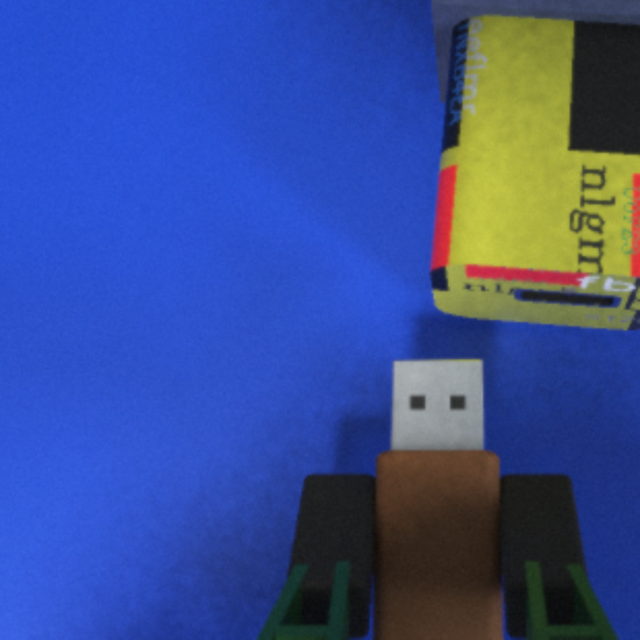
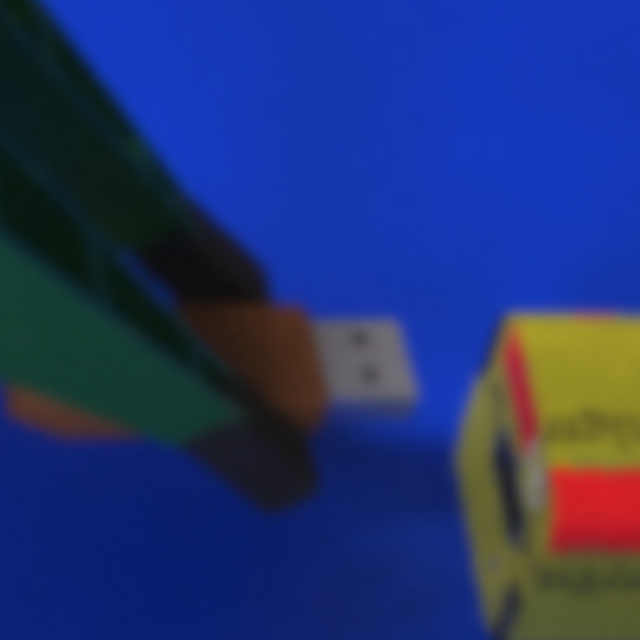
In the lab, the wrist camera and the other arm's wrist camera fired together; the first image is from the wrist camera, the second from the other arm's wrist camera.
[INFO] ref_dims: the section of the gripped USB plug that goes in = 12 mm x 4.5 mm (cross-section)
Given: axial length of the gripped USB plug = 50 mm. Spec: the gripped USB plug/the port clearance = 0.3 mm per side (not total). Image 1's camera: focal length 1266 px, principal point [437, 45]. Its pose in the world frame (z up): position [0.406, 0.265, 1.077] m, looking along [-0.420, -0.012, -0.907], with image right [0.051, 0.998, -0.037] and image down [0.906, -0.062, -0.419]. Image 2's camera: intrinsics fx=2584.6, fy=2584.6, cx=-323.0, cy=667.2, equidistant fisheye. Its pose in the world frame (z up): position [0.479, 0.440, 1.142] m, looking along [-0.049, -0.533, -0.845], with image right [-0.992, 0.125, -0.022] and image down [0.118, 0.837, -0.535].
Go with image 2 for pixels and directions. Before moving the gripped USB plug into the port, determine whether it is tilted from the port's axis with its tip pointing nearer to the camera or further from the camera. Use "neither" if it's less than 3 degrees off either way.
further

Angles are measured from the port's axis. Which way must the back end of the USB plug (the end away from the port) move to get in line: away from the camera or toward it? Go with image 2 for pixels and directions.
Away from the camera

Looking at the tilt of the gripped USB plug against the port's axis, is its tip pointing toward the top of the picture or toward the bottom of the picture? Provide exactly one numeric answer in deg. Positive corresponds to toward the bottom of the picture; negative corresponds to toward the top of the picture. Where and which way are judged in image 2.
-1

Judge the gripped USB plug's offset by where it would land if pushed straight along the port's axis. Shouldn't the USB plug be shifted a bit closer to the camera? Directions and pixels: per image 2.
Yes
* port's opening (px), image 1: [567, 298]
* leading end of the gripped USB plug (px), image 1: [437, 363]
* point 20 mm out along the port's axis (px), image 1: [560, 449]
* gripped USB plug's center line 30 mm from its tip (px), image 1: [437, 606]
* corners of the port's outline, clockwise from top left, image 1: [522, 290], [614, 297], [611, 305], [521, 298]
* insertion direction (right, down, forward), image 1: [0.09, -0.91, 0.41]
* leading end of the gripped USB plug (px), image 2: [404, 368]
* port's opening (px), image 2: [508, 487]
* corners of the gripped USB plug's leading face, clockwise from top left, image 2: [398, 317], [421, 397], [410, 419], [387, 340]
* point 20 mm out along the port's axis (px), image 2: [346, 485]
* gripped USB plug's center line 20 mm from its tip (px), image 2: [248, 369]
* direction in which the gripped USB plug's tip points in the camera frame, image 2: [1.00, -0.04, 0.09]
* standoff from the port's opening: 10.5 mm
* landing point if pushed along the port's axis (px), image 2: [486, 370]
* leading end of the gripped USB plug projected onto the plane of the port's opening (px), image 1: [444, 286]

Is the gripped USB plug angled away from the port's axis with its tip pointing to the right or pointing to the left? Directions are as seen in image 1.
left

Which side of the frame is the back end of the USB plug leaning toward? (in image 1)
Right
